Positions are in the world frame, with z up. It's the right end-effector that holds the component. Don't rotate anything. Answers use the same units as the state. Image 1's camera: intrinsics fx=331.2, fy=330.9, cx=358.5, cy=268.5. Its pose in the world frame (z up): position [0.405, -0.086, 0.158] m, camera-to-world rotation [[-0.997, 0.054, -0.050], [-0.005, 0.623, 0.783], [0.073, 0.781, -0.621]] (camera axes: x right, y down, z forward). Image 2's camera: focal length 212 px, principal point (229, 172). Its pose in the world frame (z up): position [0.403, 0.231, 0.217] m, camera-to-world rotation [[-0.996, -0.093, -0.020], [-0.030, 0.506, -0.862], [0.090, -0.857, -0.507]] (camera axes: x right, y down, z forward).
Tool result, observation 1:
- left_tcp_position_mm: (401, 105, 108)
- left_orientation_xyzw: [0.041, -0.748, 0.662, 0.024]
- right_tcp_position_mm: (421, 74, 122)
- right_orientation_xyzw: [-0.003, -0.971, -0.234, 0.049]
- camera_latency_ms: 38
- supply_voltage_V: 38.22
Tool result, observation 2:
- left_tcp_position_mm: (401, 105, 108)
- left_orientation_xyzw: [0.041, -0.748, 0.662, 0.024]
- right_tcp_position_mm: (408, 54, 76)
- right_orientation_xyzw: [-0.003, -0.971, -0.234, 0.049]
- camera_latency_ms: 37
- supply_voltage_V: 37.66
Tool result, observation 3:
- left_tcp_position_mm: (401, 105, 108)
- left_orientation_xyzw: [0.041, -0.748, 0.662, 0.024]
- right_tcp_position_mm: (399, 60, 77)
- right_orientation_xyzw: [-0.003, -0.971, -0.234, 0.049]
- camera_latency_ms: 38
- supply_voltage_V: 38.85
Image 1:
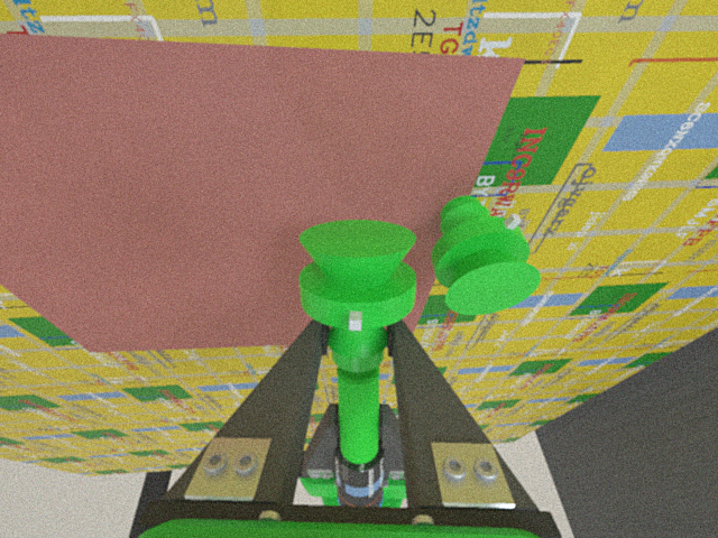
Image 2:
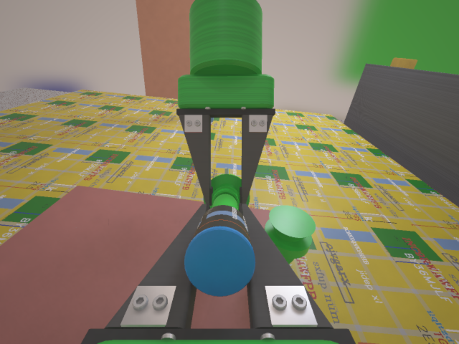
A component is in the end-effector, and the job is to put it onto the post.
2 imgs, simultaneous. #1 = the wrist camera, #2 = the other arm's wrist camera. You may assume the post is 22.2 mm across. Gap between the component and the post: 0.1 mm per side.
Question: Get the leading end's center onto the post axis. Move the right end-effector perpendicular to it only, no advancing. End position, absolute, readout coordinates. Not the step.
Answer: (399, 60, 77)

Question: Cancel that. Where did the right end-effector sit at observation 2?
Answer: (408, 54, 76)
